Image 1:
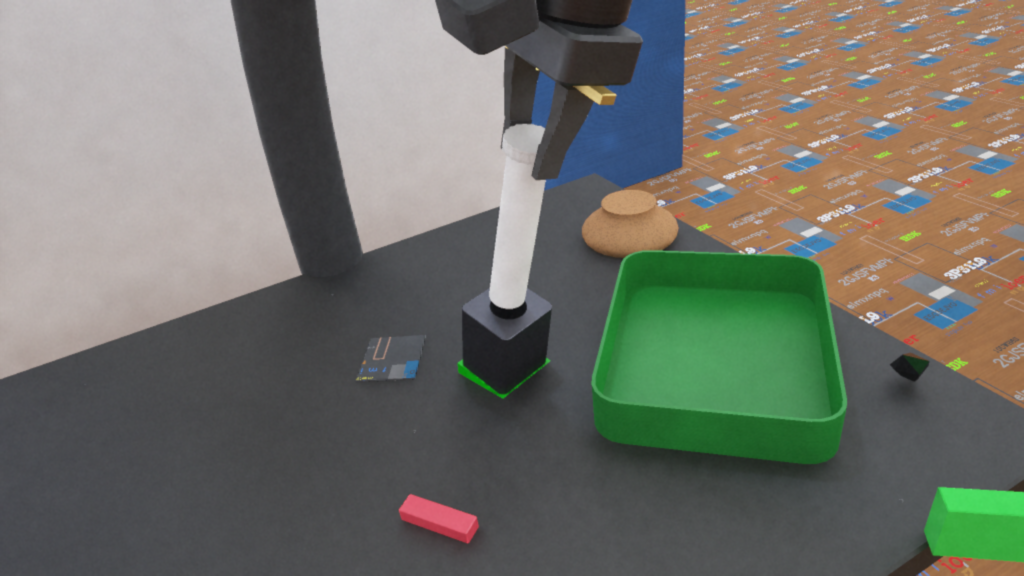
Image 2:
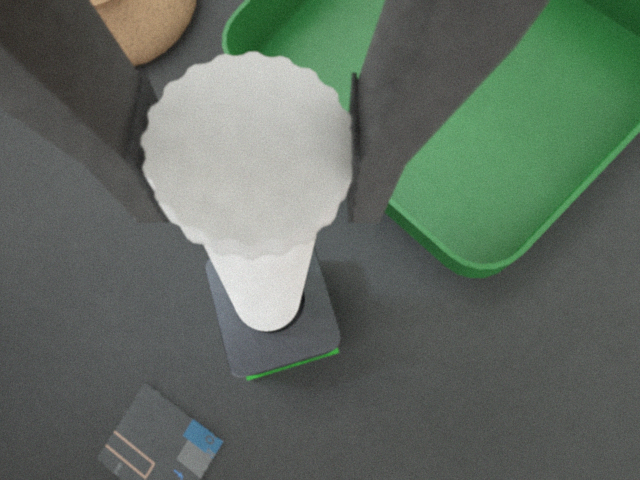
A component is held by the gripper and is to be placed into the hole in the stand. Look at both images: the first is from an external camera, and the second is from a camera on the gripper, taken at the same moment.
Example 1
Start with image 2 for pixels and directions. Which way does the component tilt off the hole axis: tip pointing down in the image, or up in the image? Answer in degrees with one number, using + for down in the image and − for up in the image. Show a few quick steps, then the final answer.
Tip at (267, 298)
50 mm back along its center line: (264, 270)
If it were straight, that would be at (255, 278)
The difference has a component of 7.2 px up in the image
At about 3.06 px/mm, that's 7.2 / 3.06 = 2.4 mm
Its back end leans asin(2.4 / 50) = 3° that way, so its tip points down in the image
Final answer: 3

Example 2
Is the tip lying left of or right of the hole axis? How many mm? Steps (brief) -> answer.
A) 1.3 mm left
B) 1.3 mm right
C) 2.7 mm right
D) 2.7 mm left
Tip at (267, 298), hole at (272, 299)
Gap along the axis ≈ 9.3 mm
Pushed straight in, it lands at (268, 301)
Its miss has a component of 3.0 px left
Scale that way ≈ 2.3 px/mm
Offset = 3.0 / 2.3 = 1.3 mm
Final answer: A

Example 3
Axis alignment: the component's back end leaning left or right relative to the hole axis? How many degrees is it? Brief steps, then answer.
Tip at (267, 298)
50 mm back along its center line: (264, 270)
If it were straight, that would be at (255, 278)
The difference has a component of 8.6 px right
At about 3.11 px/mm, that's 8.6 / 3.11 = 2.8 mm
Its back end leans asin(2.8 / 50) = 3° that way, so its tip points left
Final answer: right, 3°
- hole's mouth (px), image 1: (508, 306)
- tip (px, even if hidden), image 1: (507, 296)
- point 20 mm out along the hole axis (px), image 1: (509, 286)
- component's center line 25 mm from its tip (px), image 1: (510, 272)
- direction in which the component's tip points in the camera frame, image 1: [-0.11, 0.72, 0.68]
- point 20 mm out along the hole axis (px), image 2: (268, 292)
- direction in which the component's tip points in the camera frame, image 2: [-0.08, 0.29, 0.95]
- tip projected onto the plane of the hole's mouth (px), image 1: (506, 305)

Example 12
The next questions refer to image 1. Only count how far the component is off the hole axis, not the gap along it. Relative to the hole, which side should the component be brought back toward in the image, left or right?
Right

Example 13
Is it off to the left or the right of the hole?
left
